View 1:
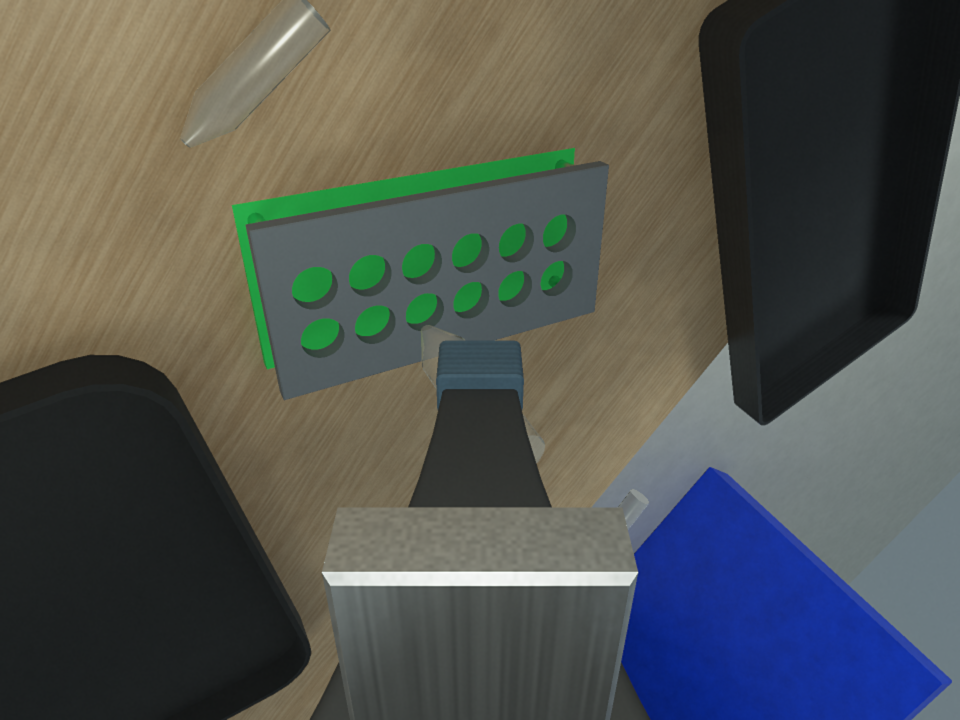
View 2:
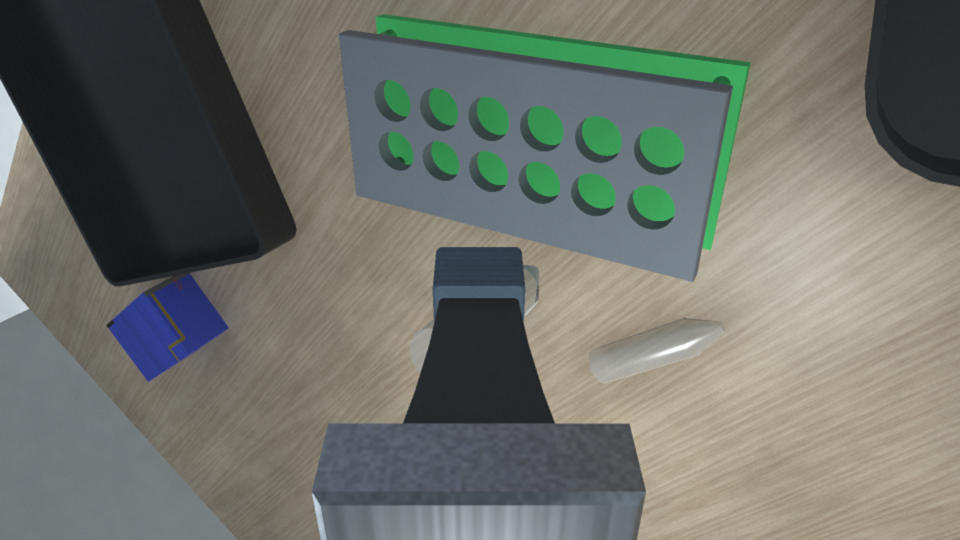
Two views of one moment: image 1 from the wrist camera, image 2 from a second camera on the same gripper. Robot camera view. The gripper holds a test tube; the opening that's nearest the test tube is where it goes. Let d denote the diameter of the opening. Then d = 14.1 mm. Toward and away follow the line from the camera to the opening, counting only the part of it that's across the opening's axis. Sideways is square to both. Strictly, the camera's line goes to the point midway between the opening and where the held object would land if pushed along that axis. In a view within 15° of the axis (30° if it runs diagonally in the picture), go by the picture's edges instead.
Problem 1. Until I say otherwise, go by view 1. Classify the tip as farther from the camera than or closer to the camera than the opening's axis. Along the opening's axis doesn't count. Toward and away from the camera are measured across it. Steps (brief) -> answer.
View 1: tip at [426, 330], opening at [370, 276]
View 2: tip at [533, 271], opening at [593, 195]
Let g be the gap along the axis, d the offset away from view 1's camera, and s the offset to the right in view 1
s ≈ 1.5 mm
In view 1 it looks 20.1 mm out along the axis: 0.51 g + 0.86 d - 0.01 s = 20.1
In view 2 it looks 24.6 mm out along the axis: 0.53 g - 0.37 d + 0.76 s = 24.6
Solving: g = 42.9 mm, d = -2.0 mm
Answer: Closer
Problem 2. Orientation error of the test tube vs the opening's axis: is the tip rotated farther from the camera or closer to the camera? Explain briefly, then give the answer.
If it were straight, the test tube would be seen about 37° from end-on
It's seen about 44° from end-on
Its rear end leans 44 - 37 = 7° farther from the camera, so its tip points closer to the camera
Answer: Closer
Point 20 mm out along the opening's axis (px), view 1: [394, 302]
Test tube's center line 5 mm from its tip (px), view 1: [434, 341]
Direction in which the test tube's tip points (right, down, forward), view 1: [-0.46, -0.60, 0.65]
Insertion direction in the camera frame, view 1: [-0.47, -0.48, 0.74]
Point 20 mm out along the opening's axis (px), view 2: [568, 224]
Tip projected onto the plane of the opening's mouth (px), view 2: [592, 202]
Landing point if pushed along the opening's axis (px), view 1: [369, 268]
